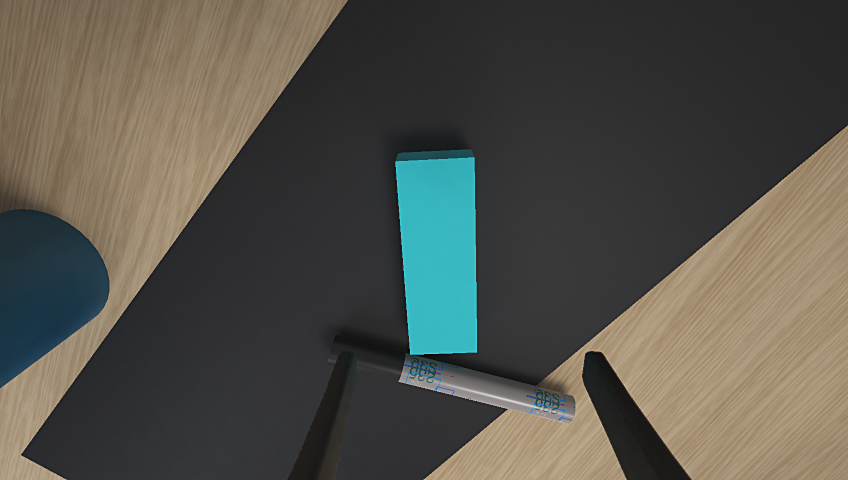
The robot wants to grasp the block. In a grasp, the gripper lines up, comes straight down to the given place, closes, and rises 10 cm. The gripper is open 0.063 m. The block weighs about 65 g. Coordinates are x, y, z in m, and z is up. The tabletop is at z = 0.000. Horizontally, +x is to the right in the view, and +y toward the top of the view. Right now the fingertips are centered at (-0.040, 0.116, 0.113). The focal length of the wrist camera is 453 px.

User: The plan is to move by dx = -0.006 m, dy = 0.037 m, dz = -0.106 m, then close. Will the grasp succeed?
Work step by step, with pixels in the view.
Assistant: Open fingertips: (374, 159) and (509, 158)
Their height above the table: 0.007 m
Way in: clear.
The fingers overlap it by 0.014 m from their tips.
Width at the pads: 0.033 m
Once gripped, the pads press on it head-on.
Weight: about 65 g
Center of mass: (439, 256), 0.048 m horizontally from the middle of where it's gripped
The pads can hold that.
Answer: Yes
